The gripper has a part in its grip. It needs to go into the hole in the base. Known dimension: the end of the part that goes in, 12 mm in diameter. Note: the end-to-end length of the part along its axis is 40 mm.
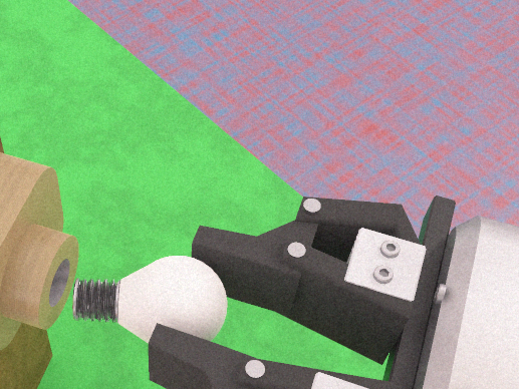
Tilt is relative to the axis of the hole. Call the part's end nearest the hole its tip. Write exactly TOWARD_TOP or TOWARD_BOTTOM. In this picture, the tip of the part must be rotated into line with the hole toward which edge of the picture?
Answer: TOWARD_TOP
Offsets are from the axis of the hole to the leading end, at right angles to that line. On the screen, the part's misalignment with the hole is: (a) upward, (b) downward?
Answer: (b) downward
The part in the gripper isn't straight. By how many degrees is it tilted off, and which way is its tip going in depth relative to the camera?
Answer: 7°, tip toward the camera
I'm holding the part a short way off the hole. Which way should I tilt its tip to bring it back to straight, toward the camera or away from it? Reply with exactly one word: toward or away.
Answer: away
